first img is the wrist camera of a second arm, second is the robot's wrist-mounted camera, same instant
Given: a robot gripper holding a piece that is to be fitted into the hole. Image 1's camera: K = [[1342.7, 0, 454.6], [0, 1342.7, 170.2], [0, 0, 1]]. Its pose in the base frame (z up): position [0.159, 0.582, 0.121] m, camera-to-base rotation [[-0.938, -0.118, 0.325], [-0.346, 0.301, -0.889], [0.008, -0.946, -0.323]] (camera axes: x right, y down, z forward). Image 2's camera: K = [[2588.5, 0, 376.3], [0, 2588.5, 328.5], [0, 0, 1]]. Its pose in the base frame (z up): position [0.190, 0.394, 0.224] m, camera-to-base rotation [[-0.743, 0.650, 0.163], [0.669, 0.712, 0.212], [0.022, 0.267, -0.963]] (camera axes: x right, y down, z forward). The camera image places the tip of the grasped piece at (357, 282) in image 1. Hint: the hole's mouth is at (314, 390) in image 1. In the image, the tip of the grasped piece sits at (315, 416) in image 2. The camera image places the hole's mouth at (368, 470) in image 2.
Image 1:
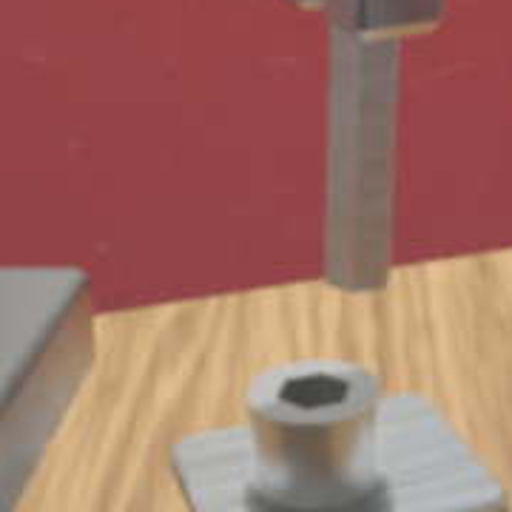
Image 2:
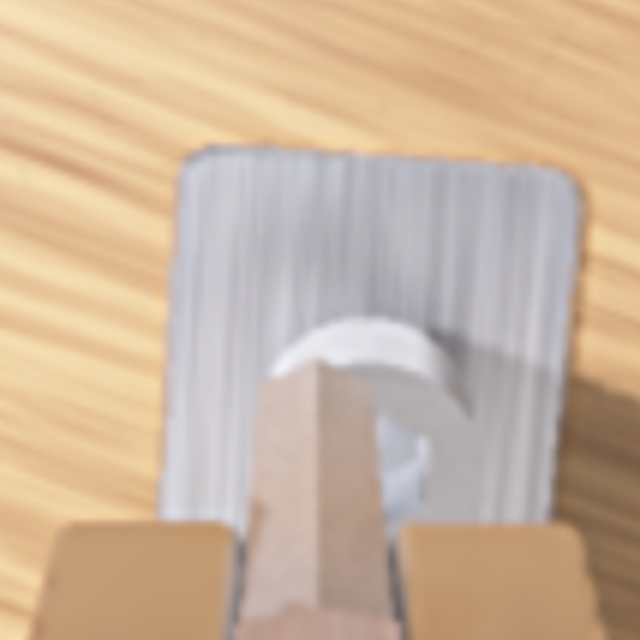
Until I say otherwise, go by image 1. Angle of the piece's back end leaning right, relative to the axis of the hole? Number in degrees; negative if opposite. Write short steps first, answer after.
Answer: Leading end at (357, 282)
30 mm back along its center line: (364, 60)
If it were straight, that would be at (353, 61)
The difference has a component of 10.8 px right
At about 8.03 px/mm, that's 10.8 / 8.03 = 1.3 mm
Its back end leans asin(1.3 / 30) = 2° that way, so its leading end points left
Answer: 2

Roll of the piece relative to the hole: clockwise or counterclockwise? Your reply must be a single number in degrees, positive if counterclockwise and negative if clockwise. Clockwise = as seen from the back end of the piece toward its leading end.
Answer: 4

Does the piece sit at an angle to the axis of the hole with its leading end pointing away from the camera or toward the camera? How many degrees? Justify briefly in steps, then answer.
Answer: Leading end at (357, 282)
30 mm back along its center line: (364, 60)
If it were straight, that would be at (353, 61)
The difference has a component of 0.9 px away from the camera
At about 1.98 px/mm, that's 0.9 / 1.98 = 0.5 mm
Its back end leans asin(0.5 / 30) = 1° that way, so its leading end points toward the camera
Answer: Toward, 1°

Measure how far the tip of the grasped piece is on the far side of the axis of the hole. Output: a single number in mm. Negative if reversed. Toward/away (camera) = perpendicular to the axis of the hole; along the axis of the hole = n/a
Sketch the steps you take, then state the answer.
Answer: Image 1: leading end at (357, 282), hole at (314, 390)
Image 2: leading end at (315, 416), hole at (368, 470)
Let g be the gap along the axis, d the offset away from image 1's camera, and s the offset to the right in image 1
s ≈ 6.0 mm
In image 1 it looks 13.8 mm out along the axis: 0.88 g + 0.47 d - 0.01 s = 13.8
In image 2 it looks -3.5 mm across the axis (right is positive): -0.9 d + 0.43 s = -3.5
Solving: g = 12.1 mm, d = 6.8 mm
Answer: 6.8

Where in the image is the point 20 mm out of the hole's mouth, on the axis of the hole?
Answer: (309, 247)

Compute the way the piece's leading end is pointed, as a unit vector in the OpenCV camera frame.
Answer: [-0.05, 0.95, 0.30]

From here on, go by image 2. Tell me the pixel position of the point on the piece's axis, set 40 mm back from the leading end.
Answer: (316, 600)

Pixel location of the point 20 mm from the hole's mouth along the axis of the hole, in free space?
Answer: (374, 563)

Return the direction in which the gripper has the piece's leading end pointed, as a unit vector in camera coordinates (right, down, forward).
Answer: [-0.02, -0.22, 0.97]

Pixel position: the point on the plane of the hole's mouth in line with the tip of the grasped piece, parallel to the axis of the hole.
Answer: (315, 368)

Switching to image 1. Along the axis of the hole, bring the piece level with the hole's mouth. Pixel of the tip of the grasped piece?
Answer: (358, 365)

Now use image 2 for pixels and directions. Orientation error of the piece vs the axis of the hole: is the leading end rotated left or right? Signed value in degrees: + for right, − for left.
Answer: 0
